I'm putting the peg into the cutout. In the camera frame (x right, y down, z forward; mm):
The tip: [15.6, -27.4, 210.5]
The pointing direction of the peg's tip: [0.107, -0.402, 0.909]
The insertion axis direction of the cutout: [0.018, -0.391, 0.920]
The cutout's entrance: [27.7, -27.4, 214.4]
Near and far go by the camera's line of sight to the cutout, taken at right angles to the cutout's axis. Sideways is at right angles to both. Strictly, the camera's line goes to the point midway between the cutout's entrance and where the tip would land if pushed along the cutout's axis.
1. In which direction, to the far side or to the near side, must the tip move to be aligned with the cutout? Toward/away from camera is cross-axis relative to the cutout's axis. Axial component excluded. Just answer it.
far side

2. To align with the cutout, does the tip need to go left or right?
right

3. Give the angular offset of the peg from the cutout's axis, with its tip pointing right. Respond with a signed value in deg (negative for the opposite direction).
5
